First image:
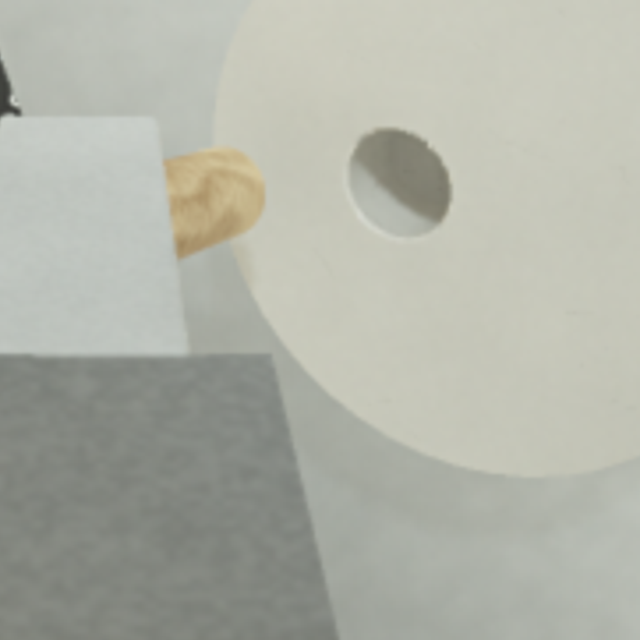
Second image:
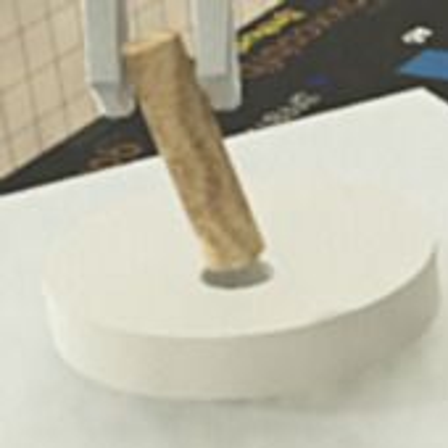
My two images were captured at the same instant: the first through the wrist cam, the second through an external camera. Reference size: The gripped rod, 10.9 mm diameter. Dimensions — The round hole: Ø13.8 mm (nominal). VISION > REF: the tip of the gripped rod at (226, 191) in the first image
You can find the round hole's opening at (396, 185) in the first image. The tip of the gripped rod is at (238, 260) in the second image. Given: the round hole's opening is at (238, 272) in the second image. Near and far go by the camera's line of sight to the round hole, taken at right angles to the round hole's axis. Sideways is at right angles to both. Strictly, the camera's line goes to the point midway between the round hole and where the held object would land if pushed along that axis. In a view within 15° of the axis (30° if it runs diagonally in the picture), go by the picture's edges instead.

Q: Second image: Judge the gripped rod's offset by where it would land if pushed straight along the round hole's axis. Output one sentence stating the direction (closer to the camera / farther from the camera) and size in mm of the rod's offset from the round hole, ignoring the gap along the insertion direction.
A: The rod is 17.3 mm closer to the camera.
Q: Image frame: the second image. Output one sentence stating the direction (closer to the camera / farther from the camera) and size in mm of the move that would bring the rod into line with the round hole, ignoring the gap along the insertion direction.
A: Move it 17.3 mm farther from the camera.
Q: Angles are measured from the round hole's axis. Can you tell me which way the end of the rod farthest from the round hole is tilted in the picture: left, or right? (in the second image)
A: Left
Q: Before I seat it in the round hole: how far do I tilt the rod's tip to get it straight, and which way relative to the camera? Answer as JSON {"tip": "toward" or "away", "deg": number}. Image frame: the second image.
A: {"tip": "away", "deg": 9.8}
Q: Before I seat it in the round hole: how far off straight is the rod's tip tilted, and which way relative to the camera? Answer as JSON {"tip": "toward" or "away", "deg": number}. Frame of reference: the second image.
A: {"tip": "toward", "deg": 9.8}
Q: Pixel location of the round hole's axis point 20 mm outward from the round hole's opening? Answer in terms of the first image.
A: (306, 251)
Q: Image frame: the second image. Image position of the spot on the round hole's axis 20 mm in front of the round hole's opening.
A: (224, 171)
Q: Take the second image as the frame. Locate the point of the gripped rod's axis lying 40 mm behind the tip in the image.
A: (150, 46)
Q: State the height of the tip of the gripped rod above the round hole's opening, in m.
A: 0.0102 m
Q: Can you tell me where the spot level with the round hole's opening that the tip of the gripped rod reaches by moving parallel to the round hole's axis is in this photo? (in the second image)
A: (245, 312)
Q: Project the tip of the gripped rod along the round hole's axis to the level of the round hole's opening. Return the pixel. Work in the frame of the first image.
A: (273, 162)
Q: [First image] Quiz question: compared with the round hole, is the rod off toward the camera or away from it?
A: Away from it
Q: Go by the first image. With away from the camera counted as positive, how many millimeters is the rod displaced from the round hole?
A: 13.7 mm
